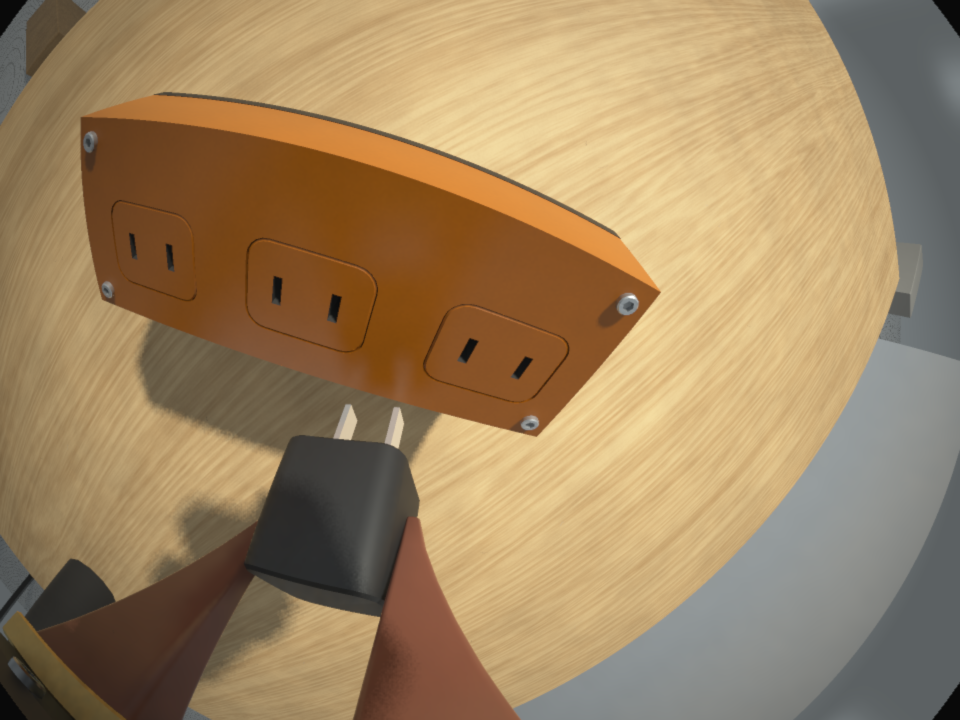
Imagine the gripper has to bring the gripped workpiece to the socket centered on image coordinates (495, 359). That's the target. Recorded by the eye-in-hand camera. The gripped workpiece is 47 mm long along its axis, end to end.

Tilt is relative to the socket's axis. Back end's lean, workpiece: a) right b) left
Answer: b

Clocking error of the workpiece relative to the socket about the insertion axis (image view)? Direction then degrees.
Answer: CCW 24 deg

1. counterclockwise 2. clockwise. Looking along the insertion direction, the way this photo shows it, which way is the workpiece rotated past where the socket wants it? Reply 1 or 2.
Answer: 1

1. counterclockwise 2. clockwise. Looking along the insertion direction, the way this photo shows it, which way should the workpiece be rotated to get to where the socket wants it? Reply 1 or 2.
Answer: 2

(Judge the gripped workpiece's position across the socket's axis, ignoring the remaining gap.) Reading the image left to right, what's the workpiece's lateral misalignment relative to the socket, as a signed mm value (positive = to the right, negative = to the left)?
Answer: -26 mm

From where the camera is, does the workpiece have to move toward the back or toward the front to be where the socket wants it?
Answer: front

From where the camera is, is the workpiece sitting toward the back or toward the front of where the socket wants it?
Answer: back

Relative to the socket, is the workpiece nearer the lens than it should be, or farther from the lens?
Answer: Farther
